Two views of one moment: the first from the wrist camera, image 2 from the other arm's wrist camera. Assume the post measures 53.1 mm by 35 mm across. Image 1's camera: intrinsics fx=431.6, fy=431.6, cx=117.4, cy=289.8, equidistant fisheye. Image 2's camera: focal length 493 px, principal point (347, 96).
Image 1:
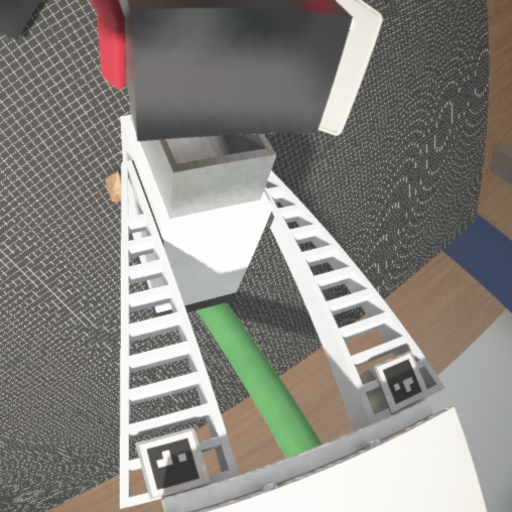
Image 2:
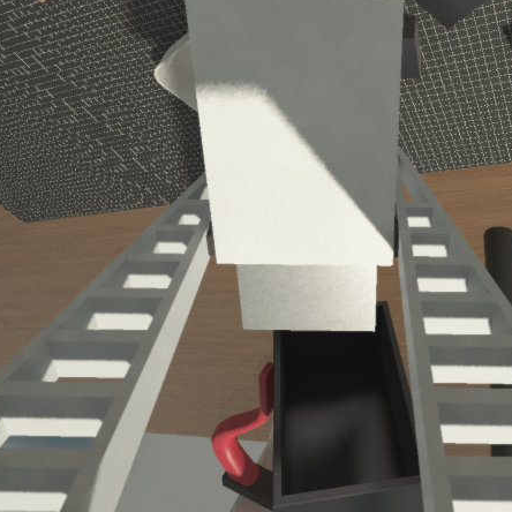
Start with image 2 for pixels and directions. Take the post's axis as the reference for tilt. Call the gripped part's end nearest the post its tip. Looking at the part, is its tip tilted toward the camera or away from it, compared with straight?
toward
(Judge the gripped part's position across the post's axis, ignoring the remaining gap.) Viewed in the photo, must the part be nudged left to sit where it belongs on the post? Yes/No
Yes
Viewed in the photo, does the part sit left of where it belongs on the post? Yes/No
No
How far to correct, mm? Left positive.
6.9 mm
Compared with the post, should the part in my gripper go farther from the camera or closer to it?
It should go farther from the camera.
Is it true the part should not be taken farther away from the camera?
No
